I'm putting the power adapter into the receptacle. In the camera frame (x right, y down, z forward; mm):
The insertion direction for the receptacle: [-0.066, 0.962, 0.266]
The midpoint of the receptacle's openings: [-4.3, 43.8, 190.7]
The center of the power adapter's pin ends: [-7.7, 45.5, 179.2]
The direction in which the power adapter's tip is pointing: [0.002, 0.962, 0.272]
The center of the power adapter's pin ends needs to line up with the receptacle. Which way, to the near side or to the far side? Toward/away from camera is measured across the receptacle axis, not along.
far side
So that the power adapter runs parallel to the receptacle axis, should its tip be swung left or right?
left
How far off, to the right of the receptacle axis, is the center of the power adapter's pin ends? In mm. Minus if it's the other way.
-3.5
